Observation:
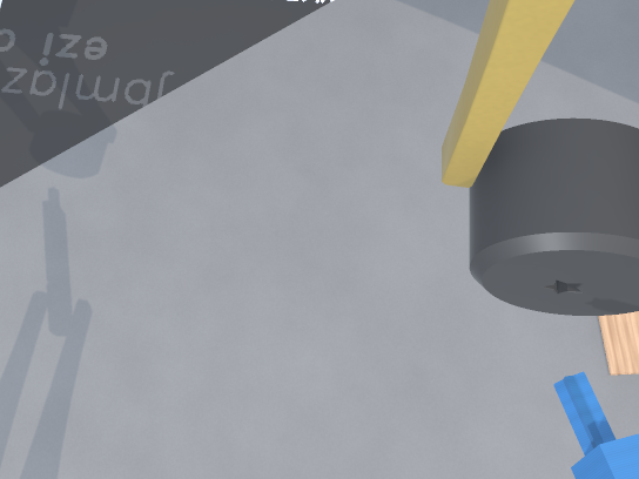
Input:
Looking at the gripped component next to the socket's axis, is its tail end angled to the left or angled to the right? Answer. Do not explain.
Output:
Right
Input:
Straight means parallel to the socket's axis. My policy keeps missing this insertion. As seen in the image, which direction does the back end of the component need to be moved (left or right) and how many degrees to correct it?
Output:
Left, 22 degrees
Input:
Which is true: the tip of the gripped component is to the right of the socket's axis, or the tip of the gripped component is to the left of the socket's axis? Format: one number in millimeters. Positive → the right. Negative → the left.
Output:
0
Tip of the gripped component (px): (570, 378)
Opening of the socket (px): (563, 287)
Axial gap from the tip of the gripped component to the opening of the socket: 11 mm
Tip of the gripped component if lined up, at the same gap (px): (569, 378)
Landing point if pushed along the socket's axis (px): (564, 287)
